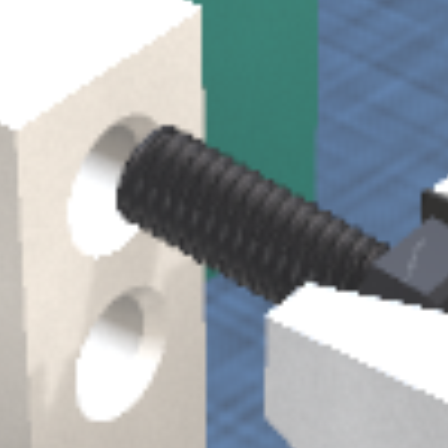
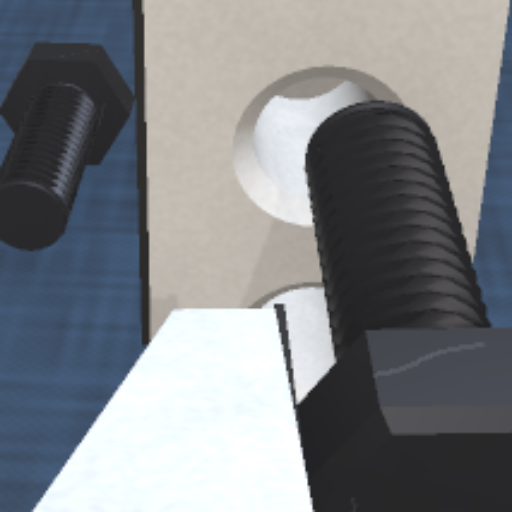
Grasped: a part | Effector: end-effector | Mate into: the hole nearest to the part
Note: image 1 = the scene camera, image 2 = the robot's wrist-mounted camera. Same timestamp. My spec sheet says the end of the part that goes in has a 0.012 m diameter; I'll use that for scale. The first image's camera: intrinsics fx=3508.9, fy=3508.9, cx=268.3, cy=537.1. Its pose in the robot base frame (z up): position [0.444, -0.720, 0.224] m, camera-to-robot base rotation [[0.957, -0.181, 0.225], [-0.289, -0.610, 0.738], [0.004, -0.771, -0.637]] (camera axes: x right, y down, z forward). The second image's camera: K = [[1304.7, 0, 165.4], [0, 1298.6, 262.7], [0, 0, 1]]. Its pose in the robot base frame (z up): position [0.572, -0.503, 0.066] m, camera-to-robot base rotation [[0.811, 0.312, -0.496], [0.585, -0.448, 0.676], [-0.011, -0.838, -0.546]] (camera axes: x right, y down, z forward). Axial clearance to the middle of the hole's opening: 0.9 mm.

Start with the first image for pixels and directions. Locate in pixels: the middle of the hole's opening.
(117, 185)

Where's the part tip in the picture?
(147, 171)

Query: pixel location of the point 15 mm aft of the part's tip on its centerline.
(256, 232)

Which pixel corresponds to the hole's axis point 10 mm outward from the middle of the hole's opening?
(189, 217)

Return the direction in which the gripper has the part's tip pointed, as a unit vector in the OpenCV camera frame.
[-0.79, -0.48, 0.37]

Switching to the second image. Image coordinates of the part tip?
(369, 152)

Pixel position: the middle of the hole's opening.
(323, 149)

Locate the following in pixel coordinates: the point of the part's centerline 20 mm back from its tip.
(402, 301)

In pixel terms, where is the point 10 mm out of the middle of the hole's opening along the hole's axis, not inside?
(334, 205)

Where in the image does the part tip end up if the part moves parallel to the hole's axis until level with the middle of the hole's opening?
(368, 147)

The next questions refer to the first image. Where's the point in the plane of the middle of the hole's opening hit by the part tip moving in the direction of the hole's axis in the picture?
(141, 168)

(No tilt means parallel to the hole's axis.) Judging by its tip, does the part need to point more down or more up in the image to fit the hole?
down

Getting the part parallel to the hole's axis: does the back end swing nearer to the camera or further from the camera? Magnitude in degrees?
6° nearer
